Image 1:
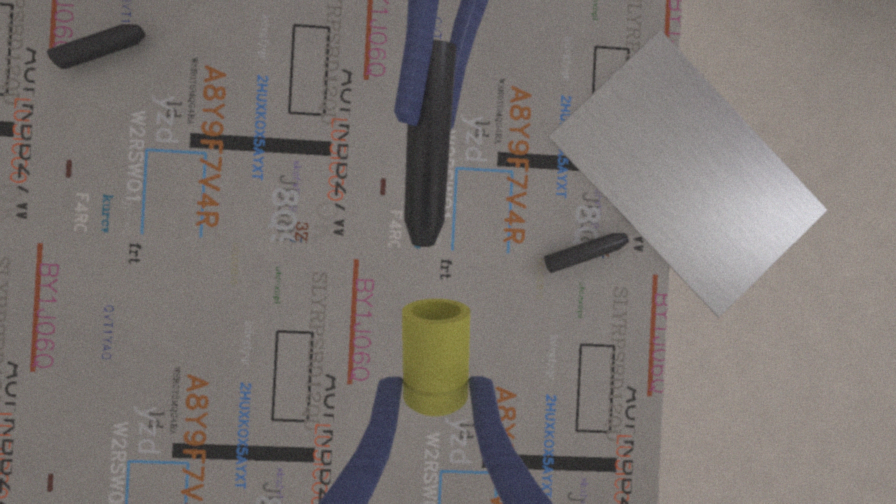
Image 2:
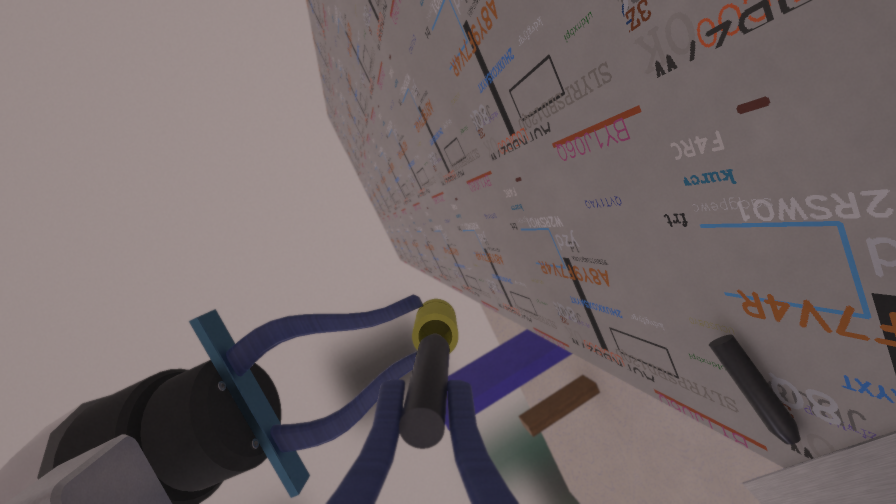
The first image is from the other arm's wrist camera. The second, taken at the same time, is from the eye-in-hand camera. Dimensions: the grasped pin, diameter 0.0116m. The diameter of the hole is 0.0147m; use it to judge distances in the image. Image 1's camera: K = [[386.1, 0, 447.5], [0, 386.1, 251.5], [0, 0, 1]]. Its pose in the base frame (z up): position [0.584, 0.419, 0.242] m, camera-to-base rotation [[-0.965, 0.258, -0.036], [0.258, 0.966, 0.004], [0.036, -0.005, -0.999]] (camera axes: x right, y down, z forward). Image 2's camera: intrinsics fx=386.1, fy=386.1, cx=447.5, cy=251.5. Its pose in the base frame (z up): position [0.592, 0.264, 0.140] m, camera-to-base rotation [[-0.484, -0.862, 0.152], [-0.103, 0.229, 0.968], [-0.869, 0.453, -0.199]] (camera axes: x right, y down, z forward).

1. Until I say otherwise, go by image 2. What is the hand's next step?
Swing the grasped pin's rear end 2.8° right and 5.0° towards the camera, pivoting on its tip. Move the grasped pin 4.4 mm away from the camera. Then guide it straight in.
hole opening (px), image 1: [436, 310]
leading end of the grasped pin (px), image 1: [423, 243]
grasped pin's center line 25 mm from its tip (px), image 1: [427, 154]
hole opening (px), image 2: [435, 336]
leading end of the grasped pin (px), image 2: [435, 341]
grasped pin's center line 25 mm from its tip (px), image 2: [430, 374]
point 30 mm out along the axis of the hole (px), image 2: [434, 363]
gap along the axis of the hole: 19.6 mm
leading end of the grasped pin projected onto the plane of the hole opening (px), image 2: [435, 326]
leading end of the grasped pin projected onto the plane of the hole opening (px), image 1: [423, 307]
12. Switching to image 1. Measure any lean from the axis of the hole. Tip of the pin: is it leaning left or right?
Left.
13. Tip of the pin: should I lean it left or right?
Right.
